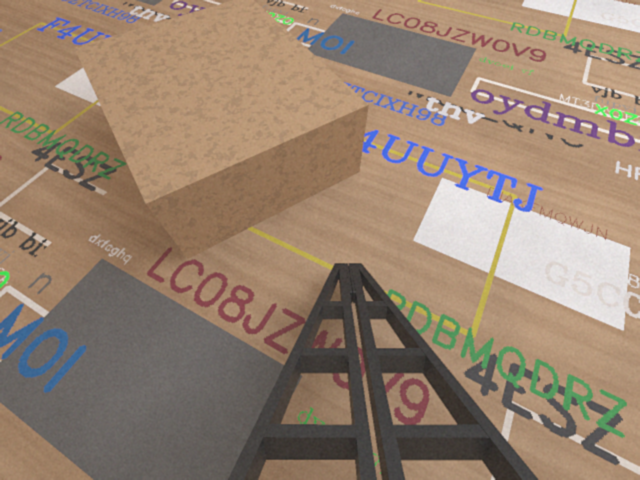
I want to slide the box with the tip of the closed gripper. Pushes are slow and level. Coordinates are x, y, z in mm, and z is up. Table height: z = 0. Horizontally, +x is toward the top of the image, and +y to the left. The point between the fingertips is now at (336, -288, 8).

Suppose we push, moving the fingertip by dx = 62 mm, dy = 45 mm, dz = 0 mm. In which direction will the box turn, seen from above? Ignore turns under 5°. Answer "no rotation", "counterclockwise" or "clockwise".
no rotation

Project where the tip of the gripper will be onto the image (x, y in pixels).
(250, 154)

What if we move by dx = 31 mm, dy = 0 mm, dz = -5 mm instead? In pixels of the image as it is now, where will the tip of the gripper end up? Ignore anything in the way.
(344, 210)
